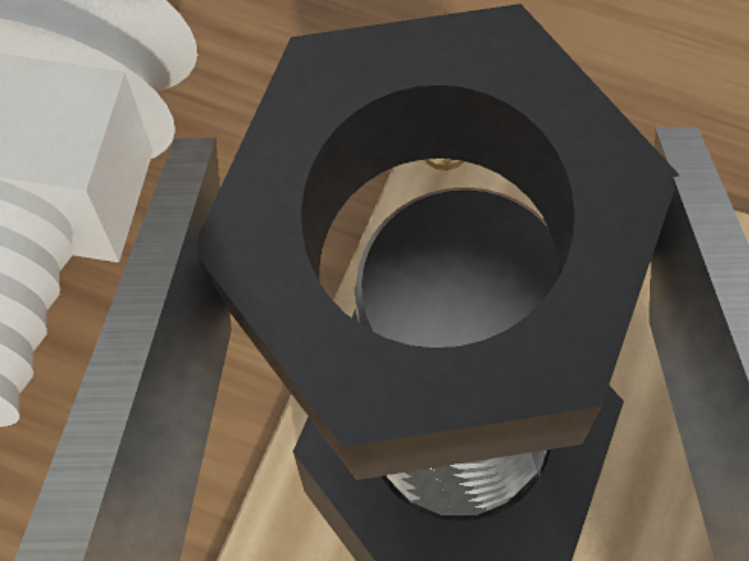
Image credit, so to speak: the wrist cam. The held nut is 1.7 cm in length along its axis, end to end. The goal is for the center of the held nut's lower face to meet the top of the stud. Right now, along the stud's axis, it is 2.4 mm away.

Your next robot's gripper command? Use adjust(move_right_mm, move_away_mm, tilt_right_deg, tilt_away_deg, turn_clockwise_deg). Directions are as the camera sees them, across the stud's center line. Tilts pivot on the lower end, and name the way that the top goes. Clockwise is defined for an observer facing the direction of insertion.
adjust(2.3, -0.1, 0, 8, 0)
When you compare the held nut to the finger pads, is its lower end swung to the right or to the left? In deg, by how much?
0°
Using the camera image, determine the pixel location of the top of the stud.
(465, 284)
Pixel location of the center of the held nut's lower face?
(438, 271)
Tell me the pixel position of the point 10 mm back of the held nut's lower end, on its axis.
(438, 238)
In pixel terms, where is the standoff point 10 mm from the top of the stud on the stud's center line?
(467, 236)
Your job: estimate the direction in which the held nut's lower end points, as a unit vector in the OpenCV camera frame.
[0.02, 0.41, 0.91]
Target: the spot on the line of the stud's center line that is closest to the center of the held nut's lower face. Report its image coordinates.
(466, 273)
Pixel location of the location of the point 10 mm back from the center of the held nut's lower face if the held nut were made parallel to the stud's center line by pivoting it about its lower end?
(439, 222)
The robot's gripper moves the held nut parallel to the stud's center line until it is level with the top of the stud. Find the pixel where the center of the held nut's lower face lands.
(438, 282)
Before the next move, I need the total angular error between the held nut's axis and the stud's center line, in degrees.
8
